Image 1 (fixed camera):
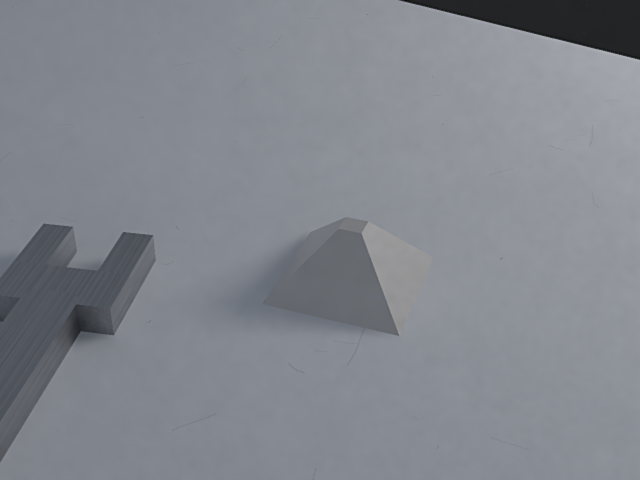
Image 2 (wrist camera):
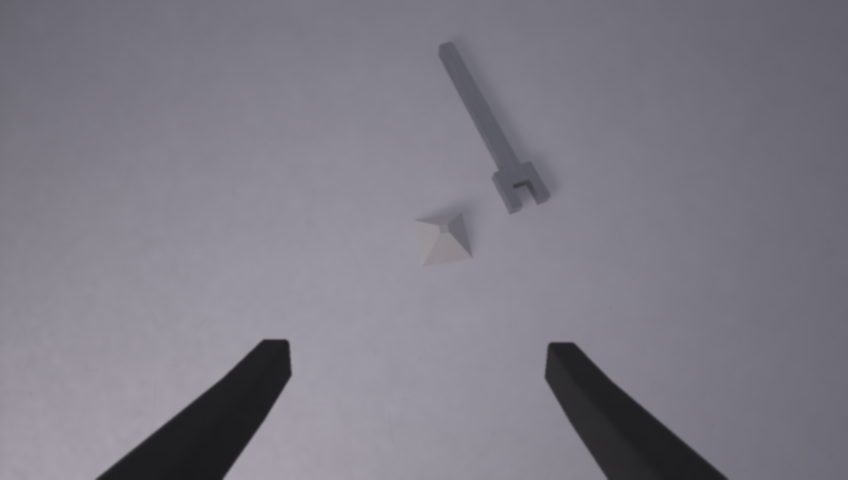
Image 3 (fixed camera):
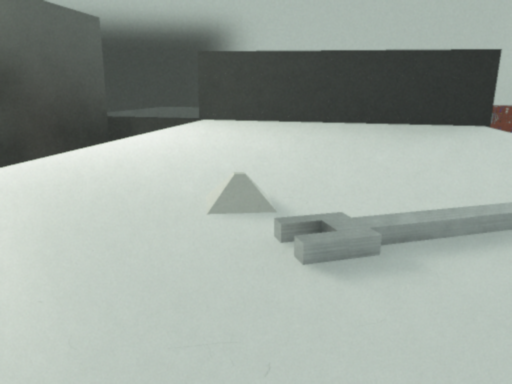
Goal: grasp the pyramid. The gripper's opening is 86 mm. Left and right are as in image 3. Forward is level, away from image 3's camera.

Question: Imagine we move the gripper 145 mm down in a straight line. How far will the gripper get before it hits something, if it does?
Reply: All the way
